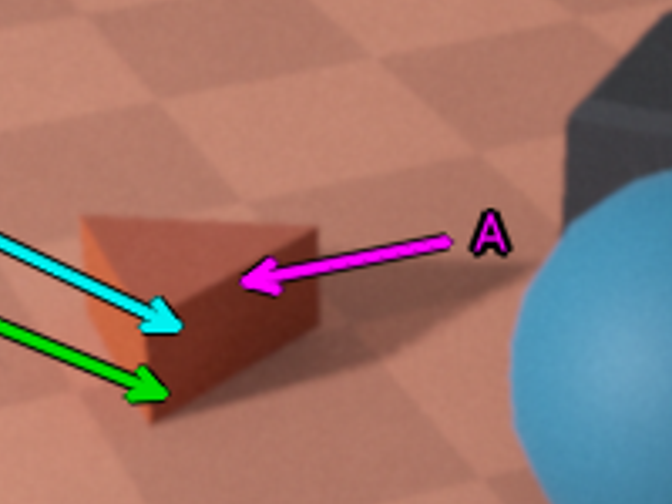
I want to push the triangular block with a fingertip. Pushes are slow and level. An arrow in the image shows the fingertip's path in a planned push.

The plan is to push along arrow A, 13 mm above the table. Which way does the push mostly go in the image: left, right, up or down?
left

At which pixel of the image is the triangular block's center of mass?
(183, 303)

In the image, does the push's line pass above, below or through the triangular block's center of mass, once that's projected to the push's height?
Through it

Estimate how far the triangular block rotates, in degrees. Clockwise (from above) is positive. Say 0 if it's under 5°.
0
